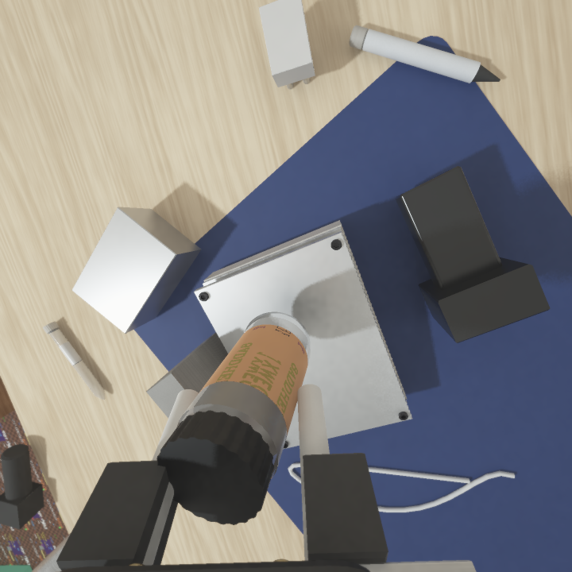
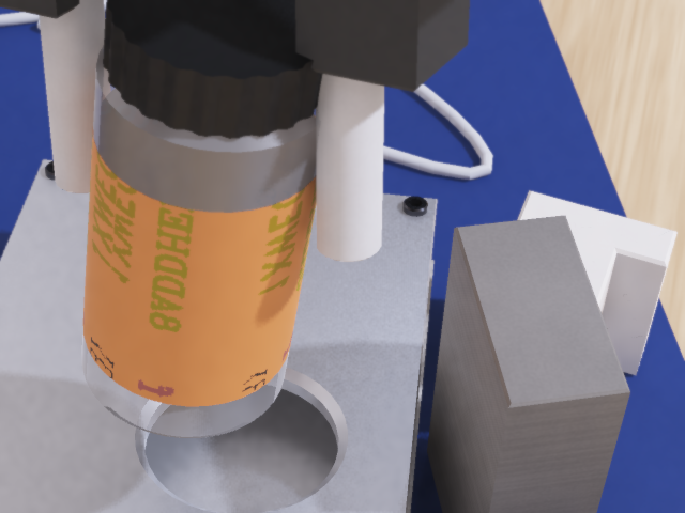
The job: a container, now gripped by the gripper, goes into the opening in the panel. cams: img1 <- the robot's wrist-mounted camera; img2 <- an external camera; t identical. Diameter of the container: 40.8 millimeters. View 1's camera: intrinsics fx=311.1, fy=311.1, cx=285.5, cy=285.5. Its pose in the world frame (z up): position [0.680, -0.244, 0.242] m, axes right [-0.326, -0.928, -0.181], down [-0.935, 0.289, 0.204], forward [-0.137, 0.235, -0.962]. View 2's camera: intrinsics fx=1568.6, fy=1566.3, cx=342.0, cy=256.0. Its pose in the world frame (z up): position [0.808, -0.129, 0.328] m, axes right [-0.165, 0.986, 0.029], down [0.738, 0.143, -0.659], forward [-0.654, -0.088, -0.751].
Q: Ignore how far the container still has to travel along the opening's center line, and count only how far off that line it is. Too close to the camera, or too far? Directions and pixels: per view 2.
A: Too close.
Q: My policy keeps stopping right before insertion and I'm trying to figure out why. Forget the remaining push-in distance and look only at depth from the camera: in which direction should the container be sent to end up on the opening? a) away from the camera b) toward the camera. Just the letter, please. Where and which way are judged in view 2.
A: a
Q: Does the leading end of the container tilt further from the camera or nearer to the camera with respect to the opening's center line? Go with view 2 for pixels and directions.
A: Further
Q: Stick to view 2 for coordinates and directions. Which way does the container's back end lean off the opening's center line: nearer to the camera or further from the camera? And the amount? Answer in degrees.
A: Nearer, 4°
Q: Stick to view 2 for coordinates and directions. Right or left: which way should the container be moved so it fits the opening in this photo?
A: right
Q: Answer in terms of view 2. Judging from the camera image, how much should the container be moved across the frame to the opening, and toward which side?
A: 12.1 mm toward the right
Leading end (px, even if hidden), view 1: (277, 346)
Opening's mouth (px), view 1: (276, 342)
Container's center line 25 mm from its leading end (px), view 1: (264, 372)
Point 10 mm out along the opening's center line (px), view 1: (274, 350)
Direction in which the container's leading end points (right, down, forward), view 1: [0.23, -0.34, 0.91]
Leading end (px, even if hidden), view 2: (183, 366)
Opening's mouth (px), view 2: (242, 433)
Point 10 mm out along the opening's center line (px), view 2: (242, 401)
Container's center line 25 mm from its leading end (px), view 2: (193, 278)
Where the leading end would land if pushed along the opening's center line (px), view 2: (186, 466)
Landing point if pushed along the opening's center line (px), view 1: (283, 323)
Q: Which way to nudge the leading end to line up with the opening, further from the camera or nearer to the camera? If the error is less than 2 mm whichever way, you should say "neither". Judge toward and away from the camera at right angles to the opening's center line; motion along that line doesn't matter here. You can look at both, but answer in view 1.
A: Further
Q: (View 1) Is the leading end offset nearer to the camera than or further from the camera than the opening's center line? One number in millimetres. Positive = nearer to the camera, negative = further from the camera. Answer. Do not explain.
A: 15.3
